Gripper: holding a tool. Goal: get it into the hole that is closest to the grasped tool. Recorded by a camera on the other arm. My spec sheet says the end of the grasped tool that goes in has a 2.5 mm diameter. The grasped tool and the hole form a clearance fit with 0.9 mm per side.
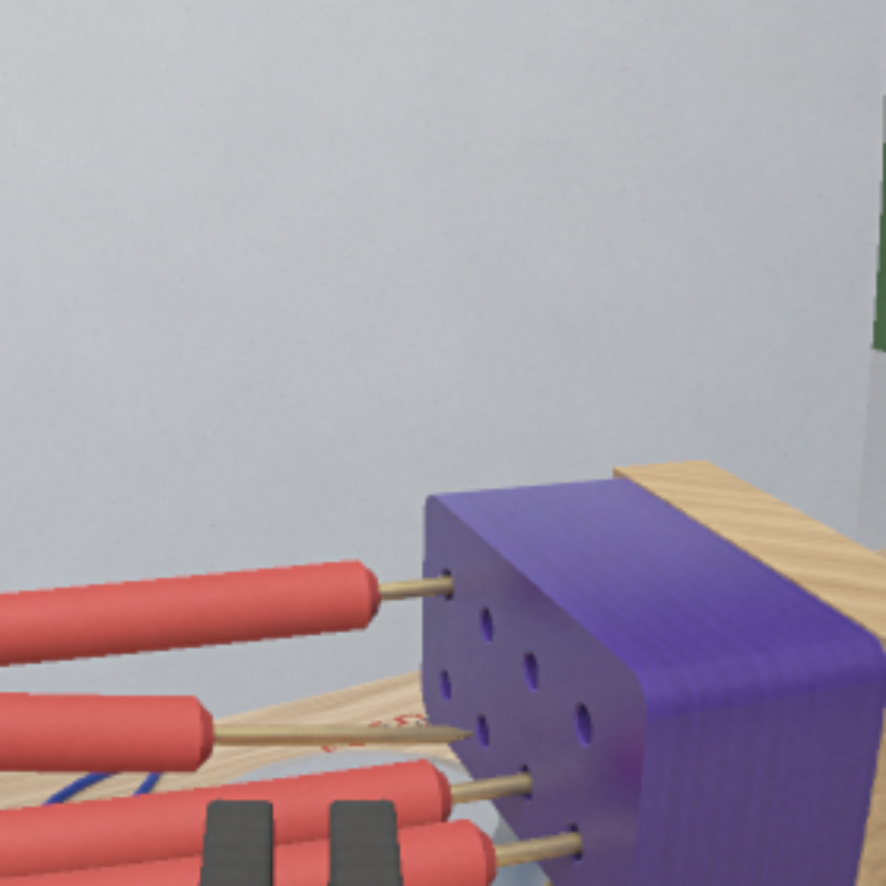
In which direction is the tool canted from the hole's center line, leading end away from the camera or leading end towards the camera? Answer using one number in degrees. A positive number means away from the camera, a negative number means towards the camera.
+3
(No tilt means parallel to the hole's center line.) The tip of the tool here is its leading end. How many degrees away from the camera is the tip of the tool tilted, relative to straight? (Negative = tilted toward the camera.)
3°
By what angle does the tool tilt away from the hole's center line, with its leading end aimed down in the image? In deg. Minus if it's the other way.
+7
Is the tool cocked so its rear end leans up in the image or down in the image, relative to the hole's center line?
Up
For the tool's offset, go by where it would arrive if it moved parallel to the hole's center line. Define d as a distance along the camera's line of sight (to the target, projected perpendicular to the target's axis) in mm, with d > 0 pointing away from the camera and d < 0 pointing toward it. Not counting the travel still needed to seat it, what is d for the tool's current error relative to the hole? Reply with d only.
-3
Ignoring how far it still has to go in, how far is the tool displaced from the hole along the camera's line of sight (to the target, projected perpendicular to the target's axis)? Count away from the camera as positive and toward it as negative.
-3 mm
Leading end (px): (473, 734)
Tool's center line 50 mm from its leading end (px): (81, 733)
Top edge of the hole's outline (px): (480, 715)
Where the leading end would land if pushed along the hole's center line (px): (491, 731)
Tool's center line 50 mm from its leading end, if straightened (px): (82, 782)
